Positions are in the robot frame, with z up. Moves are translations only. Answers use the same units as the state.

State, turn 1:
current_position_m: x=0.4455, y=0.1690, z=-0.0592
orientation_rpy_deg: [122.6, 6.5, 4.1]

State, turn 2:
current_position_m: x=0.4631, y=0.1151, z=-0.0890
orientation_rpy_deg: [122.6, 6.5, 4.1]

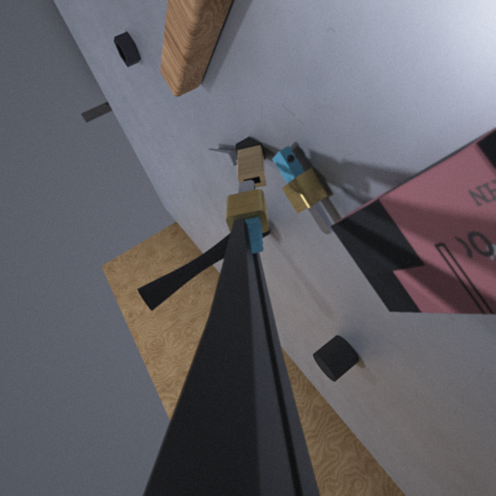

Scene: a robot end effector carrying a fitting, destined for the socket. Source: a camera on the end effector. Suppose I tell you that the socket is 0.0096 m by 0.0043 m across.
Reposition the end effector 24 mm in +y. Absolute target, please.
x=0.4631, y=0.1391, z=-0.0890
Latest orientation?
[122.6, 6.5, 4.1]
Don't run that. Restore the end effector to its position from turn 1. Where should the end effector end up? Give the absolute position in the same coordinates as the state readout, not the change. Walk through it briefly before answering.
Now at x=0.4631, y=0.1151, z=-0.0890
Move by x=-0.0176, y=0.0539, z=0.0298
x: 0.4631 - 0.0176 = 0.4455
y: 0.1151 + 0.0539 = 0.1690
z: -0.0890 + 0.0298 = -0.0592
Answer: x=0.4455, y=0.1690, z=-0.0592
